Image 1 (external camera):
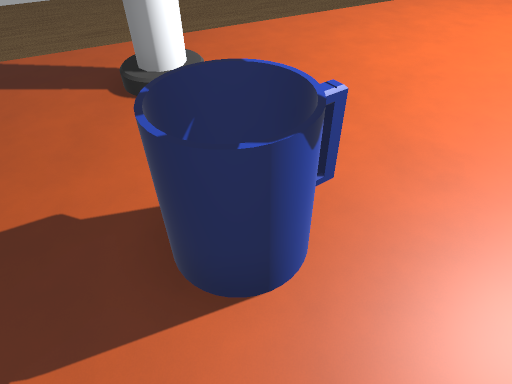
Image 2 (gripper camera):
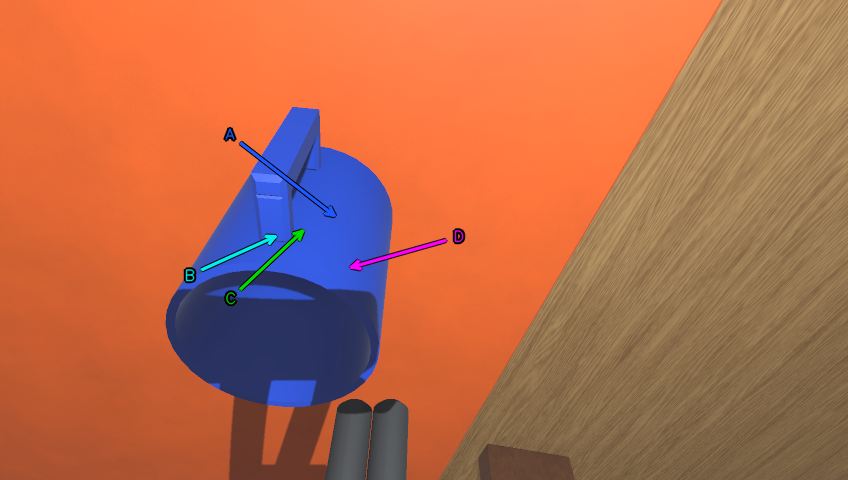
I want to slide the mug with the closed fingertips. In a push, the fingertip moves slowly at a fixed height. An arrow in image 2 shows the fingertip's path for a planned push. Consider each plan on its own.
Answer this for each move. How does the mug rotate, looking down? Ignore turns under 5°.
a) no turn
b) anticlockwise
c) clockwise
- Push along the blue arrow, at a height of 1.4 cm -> c
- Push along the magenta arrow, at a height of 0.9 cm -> c
